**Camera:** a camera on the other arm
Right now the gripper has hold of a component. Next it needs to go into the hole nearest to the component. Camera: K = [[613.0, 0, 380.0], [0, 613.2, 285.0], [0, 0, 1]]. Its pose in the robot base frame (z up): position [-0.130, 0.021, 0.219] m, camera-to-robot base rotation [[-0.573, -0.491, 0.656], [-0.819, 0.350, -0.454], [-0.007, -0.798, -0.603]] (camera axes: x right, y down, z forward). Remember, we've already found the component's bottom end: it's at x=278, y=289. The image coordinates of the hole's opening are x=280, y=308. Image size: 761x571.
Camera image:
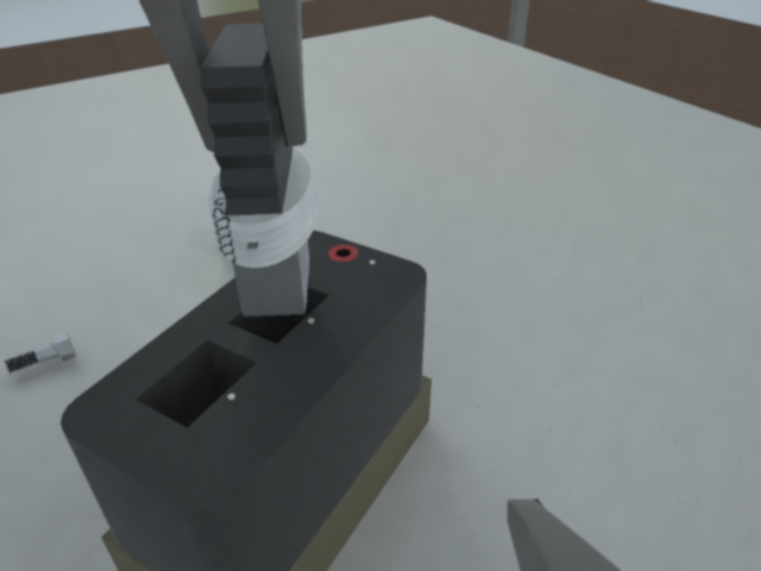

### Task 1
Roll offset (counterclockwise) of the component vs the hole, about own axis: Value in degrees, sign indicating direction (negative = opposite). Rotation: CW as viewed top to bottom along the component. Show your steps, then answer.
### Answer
Across its bottom, its midline runs from x=250, y=290 to x=306, y=288
Matched to the hole, that would run from x=256, y=281 to x=300, y=297
So it's rolled about 33° counterclockwise
Final answer: 33
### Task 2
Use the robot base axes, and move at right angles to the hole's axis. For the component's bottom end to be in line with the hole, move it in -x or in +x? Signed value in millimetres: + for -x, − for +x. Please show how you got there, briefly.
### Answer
Move right ≈ -0.3 mm, along [-0.39, -0.92, 0.00]
Move away from the camera ≈ -3.1 mm, along [0.92, -0.39, 0.00]
x: -0.3 × -0.39 + -3.1 × 0.92 = -2.7 mm
Final answer: 2.7
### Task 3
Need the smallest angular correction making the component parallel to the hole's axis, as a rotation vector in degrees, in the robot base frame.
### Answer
[0, -1, 0]
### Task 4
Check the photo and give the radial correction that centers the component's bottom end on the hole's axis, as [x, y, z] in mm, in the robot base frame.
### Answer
[-2.7, 1.5, 0.0]
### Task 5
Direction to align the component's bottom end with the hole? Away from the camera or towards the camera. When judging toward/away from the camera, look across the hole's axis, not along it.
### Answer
towards
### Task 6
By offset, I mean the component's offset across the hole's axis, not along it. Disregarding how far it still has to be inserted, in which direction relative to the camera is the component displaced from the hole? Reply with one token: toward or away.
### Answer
away
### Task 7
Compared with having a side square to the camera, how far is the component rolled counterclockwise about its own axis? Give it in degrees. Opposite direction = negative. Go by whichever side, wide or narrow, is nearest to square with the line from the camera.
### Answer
-10
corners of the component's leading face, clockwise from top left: x=255, y=267, x=308, y=265, x=304, y=313, x=244, y=316
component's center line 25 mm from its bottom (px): x=269, y=226
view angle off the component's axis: 54°
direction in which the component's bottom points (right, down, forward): [0.02, 0.80, 0.60]
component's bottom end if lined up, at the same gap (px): x=278, y=294
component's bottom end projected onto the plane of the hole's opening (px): x=280, y=303
